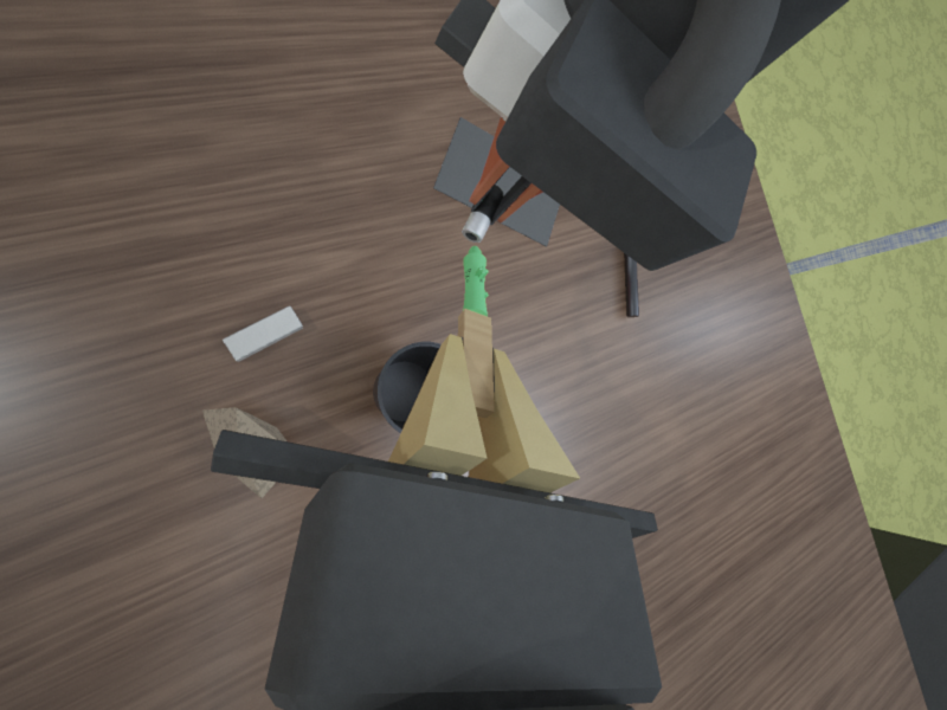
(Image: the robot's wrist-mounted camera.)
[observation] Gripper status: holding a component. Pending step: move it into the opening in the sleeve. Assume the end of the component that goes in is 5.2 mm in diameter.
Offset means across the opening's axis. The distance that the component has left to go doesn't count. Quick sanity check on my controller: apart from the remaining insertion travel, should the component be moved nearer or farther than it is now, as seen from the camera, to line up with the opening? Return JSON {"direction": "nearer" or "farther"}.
{"direction": "nearer"}
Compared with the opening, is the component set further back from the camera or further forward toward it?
Further back
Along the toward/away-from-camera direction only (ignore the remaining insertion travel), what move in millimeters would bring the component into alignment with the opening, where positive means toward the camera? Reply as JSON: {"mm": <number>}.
{"mm": 1.9}
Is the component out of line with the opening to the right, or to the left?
right
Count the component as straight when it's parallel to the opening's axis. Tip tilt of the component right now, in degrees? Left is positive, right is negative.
+17°
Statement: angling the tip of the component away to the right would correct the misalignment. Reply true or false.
true
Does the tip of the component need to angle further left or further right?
Further right
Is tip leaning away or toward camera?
away
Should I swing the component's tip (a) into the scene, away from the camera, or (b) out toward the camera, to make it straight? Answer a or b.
b
